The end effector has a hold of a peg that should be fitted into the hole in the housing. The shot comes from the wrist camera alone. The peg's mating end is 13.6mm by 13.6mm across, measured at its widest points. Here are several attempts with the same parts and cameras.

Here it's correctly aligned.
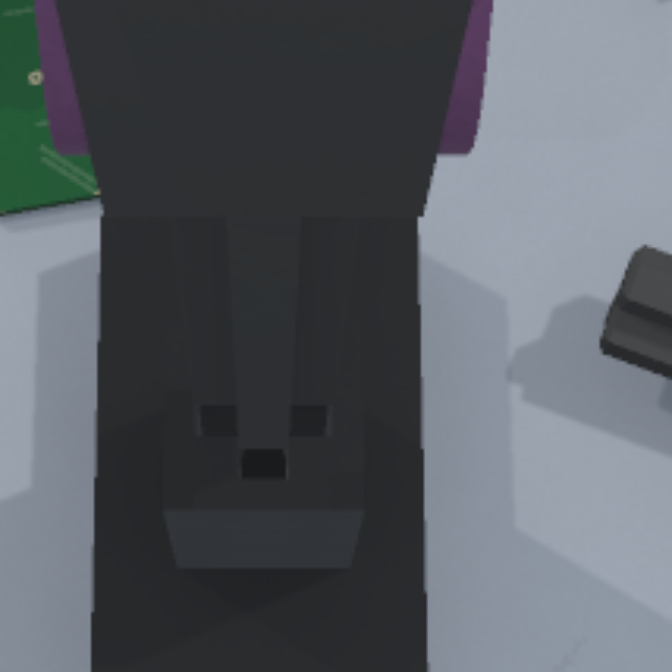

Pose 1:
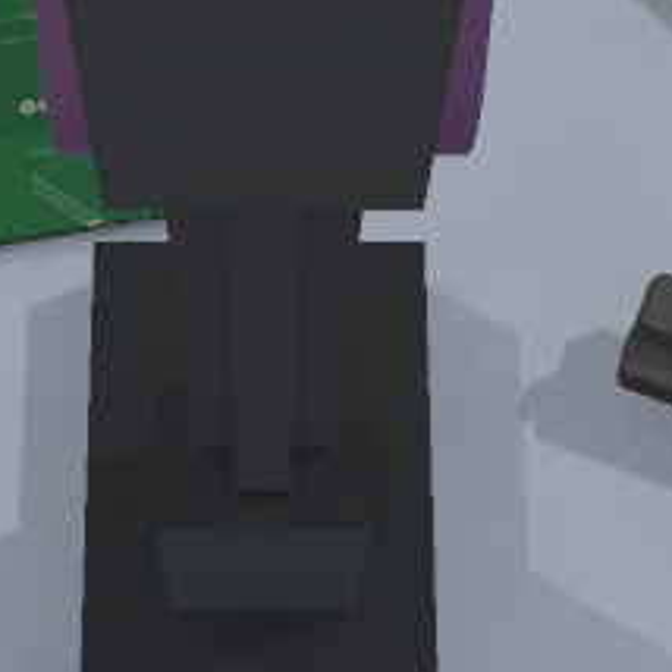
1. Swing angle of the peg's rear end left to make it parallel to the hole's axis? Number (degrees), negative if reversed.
0

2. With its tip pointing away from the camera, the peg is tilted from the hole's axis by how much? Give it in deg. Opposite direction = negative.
0

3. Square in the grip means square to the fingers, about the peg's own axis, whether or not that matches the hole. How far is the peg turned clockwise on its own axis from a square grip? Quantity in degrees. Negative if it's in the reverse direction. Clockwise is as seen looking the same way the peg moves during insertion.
0

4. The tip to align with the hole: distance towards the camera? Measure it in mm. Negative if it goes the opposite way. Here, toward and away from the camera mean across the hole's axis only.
0.1

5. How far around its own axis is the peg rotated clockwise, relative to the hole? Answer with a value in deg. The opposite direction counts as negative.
0

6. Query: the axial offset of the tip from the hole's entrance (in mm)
0.2

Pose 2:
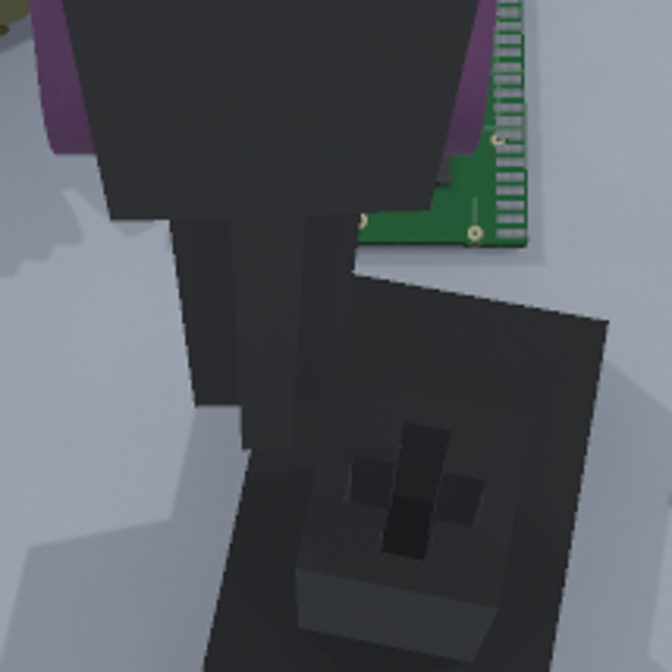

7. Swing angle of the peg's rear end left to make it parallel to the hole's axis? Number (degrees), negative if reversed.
2

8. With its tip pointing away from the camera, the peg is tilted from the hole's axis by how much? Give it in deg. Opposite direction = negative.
2

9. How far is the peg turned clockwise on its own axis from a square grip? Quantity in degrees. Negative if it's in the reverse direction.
-2

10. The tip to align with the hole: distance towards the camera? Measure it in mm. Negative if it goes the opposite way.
7.5

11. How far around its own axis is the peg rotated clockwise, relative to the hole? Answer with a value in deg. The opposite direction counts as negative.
-14

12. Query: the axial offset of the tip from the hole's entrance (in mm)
10.0

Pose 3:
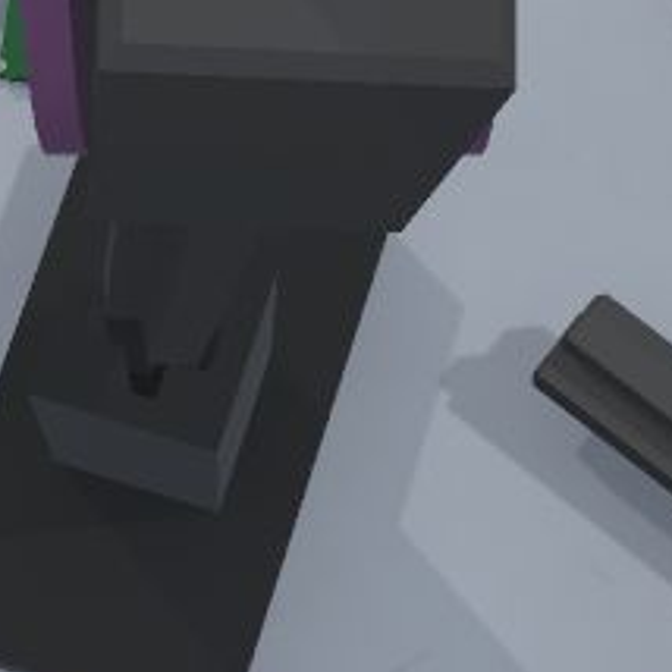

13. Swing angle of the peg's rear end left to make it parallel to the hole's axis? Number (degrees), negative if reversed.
5

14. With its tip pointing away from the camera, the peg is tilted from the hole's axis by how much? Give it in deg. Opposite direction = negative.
7

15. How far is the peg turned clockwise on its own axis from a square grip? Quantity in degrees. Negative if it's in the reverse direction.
0

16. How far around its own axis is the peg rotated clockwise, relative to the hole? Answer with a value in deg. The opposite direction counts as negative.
-18

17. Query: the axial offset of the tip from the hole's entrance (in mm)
11.2
